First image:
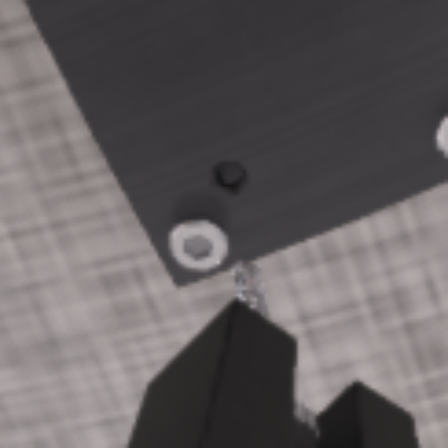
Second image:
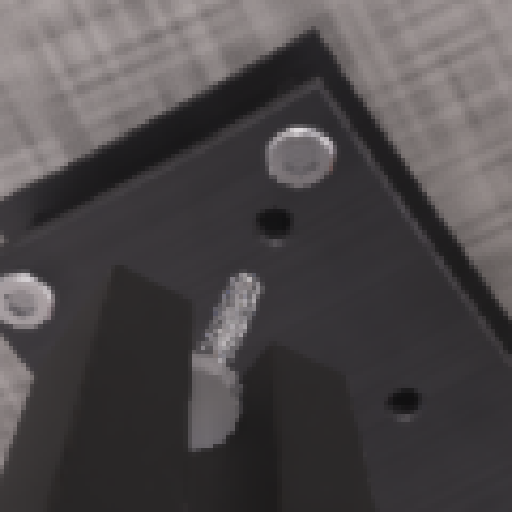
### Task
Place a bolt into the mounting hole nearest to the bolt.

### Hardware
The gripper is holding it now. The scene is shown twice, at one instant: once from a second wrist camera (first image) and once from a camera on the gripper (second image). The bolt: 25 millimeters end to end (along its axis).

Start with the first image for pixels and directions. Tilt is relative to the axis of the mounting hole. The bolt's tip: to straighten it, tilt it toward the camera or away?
Away, by 8°.
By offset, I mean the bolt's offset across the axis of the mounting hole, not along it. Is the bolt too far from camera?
Yes
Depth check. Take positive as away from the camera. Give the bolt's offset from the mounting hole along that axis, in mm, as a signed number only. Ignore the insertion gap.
+3
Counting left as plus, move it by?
2 mm
